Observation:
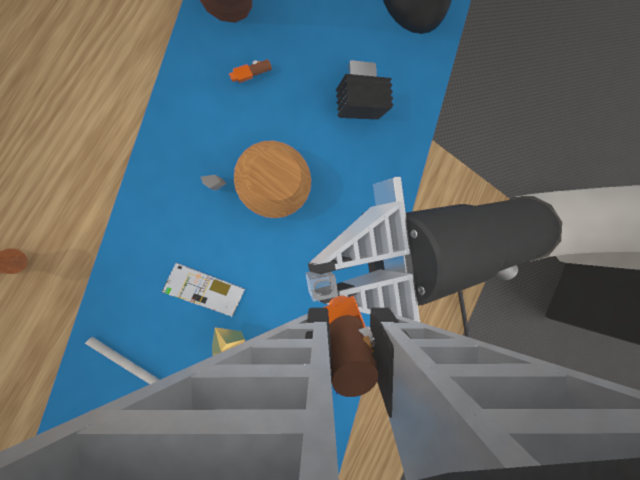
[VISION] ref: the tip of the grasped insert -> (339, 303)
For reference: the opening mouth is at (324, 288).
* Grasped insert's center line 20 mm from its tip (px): (344, 328)
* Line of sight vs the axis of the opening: 16°
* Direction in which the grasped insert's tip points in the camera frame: [0.00, -0.11, 0.99]
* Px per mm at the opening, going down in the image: 2.0
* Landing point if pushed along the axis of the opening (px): (326, 285)

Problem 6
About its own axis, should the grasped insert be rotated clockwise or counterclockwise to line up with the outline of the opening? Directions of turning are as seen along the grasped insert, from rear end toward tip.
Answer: Clockwise

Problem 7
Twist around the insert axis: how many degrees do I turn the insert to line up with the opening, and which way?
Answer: 13°, clockwise

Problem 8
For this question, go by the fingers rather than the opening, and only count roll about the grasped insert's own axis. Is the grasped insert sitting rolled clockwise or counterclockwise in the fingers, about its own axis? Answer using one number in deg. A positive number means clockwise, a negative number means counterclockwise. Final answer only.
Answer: -22

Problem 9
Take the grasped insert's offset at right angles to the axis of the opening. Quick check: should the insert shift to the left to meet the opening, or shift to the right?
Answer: It should shift to the left.

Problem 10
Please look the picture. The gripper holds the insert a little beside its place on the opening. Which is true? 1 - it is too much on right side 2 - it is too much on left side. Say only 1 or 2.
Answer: 1

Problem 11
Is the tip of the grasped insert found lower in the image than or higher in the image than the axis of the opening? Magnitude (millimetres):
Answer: 1.2 mm higher

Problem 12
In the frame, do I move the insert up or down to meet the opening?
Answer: down

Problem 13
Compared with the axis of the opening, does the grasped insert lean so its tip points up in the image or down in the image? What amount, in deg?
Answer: 4° up

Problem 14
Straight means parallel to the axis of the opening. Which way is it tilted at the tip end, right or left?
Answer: right

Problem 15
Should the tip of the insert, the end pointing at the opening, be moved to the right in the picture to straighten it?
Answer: No
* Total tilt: 9°
